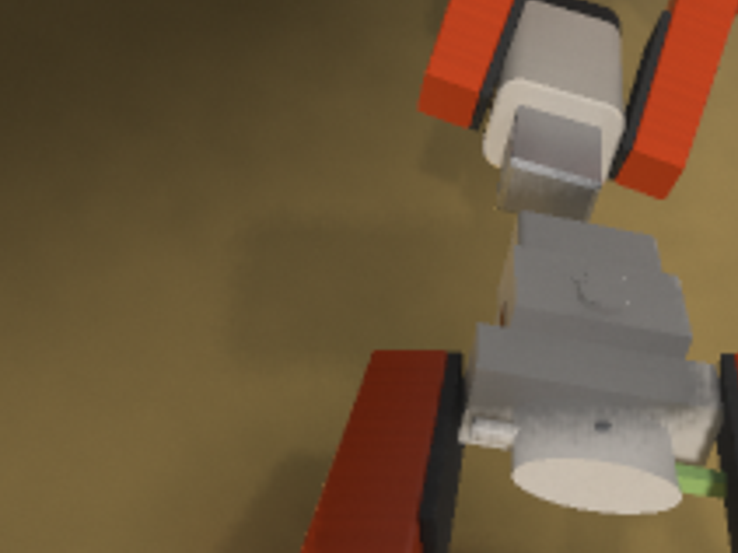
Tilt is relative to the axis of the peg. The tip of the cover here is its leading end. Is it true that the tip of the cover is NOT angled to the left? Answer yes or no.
no
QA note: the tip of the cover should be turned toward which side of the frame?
Right
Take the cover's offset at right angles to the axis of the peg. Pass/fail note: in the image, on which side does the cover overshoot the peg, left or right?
Right
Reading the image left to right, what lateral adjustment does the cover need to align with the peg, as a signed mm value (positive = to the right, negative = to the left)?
-4.8 mm
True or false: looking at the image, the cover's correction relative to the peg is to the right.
False
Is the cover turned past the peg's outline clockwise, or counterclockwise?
counterclockwise
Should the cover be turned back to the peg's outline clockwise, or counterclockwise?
clockwise
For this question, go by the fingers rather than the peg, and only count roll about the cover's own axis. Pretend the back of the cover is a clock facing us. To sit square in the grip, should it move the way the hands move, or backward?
It should move backward, 14°.
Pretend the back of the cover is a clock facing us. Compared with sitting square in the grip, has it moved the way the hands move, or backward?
It has moved the way the hands move, 14°.
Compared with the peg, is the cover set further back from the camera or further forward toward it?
Further back
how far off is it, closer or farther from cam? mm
farther, 3.1 mm
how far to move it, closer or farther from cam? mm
closer, 3.1 mm
